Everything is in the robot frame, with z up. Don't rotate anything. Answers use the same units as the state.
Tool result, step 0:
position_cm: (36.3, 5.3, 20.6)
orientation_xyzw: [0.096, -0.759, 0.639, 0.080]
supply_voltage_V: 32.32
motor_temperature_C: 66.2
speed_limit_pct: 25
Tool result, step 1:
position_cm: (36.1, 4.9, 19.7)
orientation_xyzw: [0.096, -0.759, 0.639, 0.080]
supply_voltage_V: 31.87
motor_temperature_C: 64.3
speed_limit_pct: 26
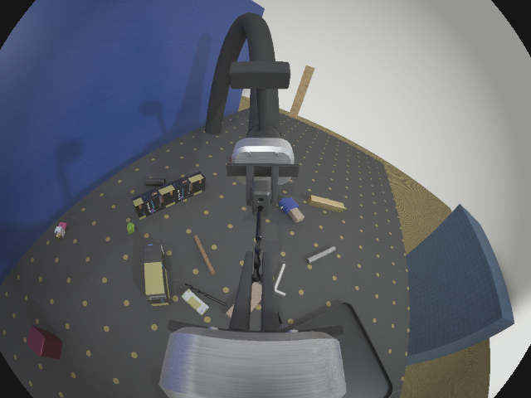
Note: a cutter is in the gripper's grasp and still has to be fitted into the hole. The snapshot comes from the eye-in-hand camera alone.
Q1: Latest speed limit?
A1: 26%
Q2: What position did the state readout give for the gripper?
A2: (36.1, 4.9, 19.7)
